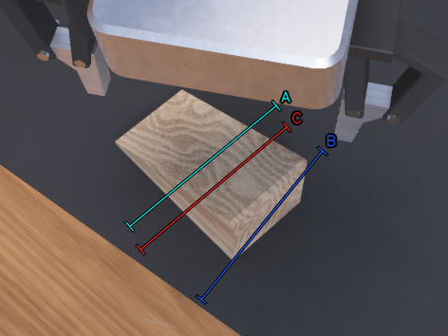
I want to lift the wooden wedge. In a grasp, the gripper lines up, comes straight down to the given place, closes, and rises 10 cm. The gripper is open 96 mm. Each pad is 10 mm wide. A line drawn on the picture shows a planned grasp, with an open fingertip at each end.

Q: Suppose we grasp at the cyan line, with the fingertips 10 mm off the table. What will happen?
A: It's held firmly, and lifts cleanly.
